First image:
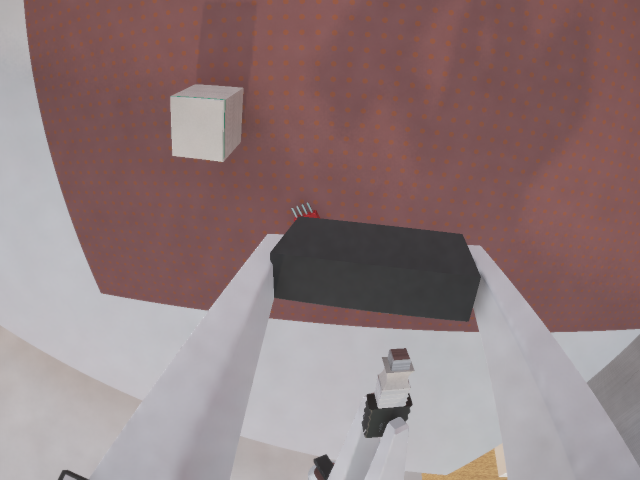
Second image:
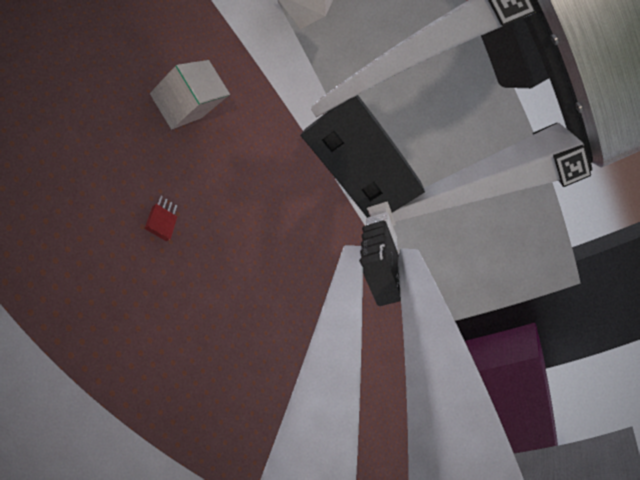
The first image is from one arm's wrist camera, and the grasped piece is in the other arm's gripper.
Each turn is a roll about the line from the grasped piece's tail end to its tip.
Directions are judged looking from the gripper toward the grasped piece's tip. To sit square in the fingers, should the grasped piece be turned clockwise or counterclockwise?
clockwise

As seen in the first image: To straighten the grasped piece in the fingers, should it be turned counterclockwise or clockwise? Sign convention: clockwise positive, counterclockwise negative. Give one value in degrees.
-23.8

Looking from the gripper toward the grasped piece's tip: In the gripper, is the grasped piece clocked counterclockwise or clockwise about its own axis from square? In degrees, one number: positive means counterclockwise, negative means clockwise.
23.8

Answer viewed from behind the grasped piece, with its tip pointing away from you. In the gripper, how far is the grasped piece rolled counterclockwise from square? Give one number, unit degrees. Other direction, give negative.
23.8

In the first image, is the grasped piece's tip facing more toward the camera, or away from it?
toward
